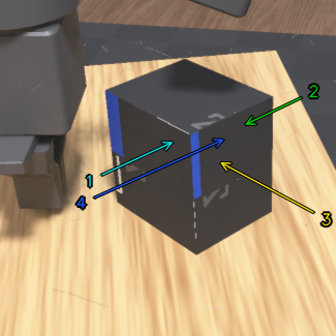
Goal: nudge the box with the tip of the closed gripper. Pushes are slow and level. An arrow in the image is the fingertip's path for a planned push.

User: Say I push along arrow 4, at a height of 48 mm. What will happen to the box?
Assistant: It slides, and turns counterclockwise by about 45° (seen from above).
